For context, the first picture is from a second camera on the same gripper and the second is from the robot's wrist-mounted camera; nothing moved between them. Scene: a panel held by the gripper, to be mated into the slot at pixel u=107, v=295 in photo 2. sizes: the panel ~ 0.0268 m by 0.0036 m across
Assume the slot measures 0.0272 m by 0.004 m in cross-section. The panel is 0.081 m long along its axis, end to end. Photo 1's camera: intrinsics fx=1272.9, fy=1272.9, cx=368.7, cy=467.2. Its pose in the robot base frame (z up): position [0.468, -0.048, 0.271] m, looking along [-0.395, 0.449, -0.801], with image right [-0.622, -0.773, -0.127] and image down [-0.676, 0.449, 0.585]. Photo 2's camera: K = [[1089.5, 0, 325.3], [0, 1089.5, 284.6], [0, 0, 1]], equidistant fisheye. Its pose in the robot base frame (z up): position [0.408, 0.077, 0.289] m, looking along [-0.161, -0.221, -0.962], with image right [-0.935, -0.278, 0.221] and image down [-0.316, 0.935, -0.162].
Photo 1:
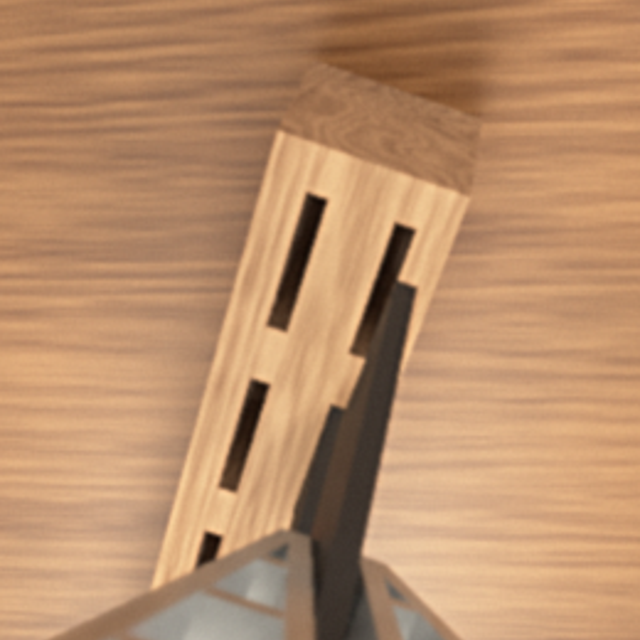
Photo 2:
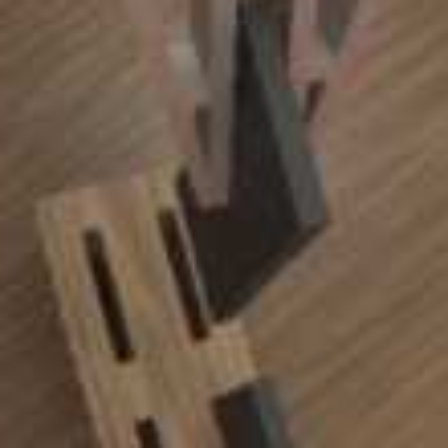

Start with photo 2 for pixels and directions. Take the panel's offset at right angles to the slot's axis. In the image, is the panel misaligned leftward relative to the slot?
No

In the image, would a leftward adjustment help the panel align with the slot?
Yes
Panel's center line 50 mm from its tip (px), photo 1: (331, 549)
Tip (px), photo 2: (202, 253)
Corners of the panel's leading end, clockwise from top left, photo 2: (174, 184), (193, 180), (231, 322), (211, 327)
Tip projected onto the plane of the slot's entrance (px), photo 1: (392, 296)
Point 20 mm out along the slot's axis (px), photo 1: (274, 322)

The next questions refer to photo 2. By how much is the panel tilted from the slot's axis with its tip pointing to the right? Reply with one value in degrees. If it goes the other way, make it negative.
0
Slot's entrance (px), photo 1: (296, 265)

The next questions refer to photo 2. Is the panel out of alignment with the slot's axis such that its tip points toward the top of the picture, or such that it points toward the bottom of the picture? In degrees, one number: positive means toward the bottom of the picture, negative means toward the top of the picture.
0
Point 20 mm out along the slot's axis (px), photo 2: (110, 277)
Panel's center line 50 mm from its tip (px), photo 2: (241, 181)
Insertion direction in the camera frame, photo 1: [0.13, -0.58, 0.80]
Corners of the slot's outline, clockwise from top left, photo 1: (306, 191), (329, 199), (287, 333), (265, 326)

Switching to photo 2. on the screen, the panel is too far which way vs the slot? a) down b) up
b

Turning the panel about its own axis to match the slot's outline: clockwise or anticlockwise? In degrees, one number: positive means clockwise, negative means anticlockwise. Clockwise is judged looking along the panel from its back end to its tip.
-1
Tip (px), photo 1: (379, 351)
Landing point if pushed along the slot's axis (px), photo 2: (191, 271)
